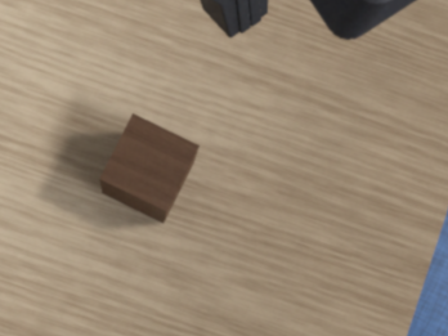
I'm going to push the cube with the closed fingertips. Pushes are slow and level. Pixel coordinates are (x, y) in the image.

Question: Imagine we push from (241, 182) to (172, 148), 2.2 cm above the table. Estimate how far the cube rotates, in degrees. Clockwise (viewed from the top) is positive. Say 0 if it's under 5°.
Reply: -51
